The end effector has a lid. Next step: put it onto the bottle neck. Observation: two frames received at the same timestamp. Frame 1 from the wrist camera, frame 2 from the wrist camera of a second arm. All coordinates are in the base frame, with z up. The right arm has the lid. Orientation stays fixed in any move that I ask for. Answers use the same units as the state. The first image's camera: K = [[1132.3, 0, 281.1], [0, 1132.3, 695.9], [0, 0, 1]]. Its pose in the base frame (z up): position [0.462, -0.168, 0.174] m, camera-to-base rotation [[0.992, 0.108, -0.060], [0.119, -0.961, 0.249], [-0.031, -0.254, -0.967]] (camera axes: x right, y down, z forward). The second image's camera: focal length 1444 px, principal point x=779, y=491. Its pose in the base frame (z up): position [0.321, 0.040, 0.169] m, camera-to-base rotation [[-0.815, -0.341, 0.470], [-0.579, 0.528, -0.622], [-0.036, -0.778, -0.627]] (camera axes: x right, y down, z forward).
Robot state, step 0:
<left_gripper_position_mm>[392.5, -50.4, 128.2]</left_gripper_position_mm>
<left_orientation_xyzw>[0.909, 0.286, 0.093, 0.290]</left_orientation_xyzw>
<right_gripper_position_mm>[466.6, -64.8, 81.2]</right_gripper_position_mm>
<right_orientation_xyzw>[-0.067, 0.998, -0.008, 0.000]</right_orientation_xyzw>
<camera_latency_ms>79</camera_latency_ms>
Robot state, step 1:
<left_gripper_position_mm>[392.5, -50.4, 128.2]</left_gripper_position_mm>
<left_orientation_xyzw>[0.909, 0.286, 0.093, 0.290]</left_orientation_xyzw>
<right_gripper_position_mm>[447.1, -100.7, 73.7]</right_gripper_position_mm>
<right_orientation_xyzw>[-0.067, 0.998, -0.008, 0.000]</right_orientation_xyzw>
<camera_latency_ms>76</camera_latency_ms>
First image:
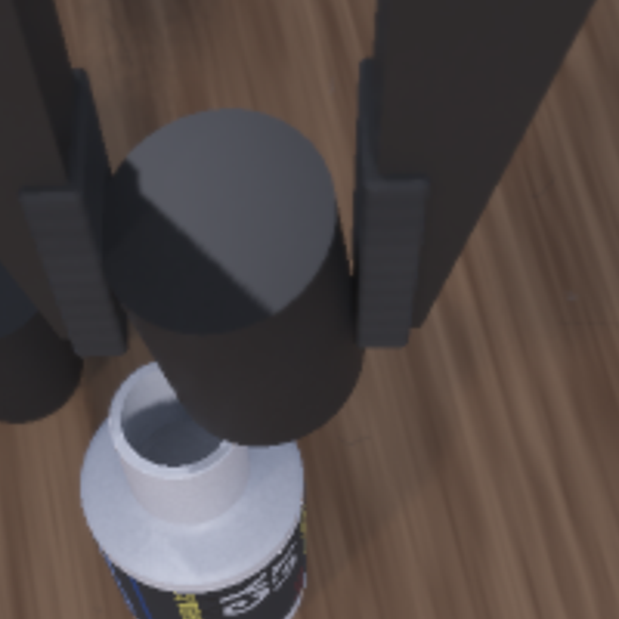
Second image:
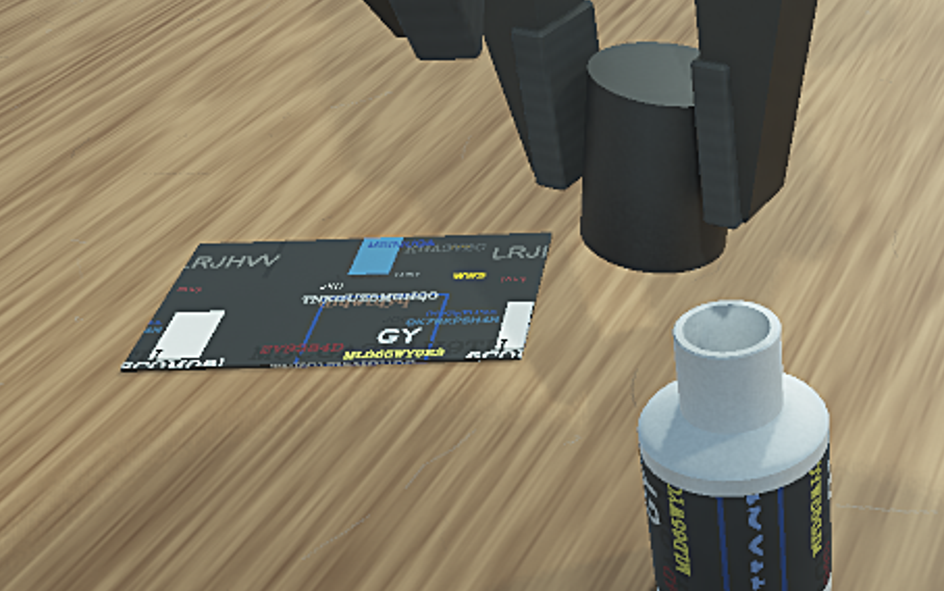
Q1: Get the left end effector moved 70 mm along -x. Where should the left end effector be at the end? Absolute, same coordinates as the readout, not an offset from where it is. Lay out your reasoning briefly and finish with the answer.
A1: Now at [392.5, -50.4, 128.2]
Move by [-70.0, 0.0, 0.0]
x: 392.5 - 70.0 = 322.5
y: -50.4 + 0.0 = -50.4
z: 128.2 + 0.0 = 128.2
Final answer: [322.5, -50.4, 128.2]
